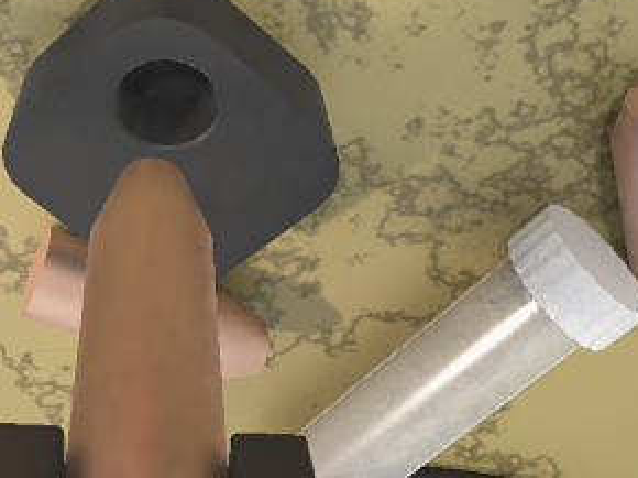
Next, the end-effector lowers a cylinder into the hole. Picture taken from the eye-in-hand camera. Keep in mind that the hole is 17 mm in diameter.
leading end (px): (151, 184)
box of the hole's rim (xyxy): [114, 62, 218, 147]
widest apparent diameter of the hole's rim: 104 px
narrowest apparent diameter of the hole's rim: 85 px
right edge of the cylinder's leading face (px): (185, 185)
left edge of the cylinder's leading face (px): (118, 182)
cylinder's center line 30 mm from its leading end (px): (147, 425)
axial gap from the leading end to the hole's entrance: 1.86 cm
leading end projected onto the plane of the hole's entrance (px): (157, 93)
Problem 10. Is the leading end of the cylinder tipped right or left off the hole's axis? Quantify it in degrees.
left, 2°
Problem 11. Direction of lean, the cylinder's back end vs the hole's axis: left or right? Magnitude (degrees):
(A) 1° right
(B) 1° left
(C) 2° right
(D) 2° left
C
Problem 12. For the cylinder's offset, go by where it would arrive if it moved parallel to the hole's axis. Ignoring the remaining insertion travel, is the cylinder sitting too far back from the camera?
No.
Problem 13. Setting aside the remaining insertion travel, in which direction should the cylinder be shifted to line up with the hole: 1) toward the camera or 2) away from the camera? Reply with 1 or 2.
2
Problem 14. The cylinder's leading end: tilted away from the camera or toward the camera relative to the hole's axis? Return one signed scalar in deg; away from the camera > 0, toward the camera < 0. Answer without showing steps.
-1
